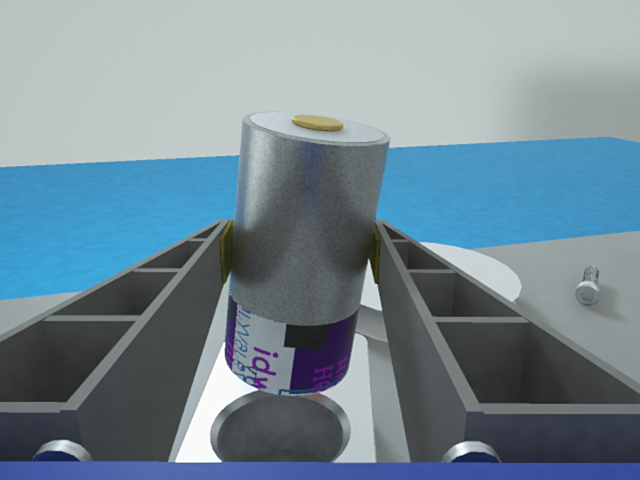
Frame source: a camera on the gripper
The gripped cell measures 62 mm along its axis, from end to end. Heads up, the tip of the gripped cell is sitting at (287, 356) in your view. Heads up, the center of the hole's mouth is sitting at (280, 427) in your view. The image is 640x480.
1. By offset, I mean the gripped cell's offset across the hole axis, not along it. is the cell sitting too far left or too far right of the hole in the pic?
too far right
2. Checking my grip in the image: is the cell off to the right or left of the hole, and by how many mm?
Right, 2.2 mm
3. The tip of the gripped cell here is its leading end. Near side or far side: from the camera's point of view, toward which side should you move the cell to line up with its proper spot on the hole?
Far side
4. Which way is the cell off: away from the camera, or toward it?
toward
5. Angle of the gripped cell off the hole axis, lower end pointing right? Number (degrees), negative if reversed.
-7
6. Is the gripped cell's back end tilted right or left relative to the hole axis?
right
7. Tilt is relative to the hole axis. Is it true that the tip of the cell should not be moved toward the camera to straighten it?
No
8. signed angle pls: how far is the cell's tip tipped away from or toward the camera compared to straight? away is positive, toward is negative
+3°
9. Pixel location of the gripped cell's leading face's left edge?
(224, 352)
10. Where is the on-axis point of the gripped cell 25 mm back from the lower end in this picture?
(298, 271)
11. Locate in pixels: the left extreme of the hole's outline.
(216, 430)
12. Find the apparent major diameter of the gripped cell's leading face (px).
126
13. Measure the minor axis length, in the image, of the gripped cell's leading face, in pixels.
72
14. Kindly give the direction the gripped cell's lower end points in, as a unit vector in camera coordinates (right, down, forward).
[-0.13, 0.92, 0.37]
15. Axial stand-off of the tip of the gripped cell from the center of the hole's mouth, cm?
2.43 cm
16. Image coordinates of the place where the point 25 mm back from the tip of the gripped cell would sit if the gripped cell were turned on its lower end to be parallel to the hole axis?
(285, 268)
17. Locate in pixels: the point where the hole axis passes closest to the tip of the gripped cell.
(278, 352)
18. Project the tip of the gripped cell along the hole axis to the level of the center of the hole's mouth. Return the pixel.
(288, 432)
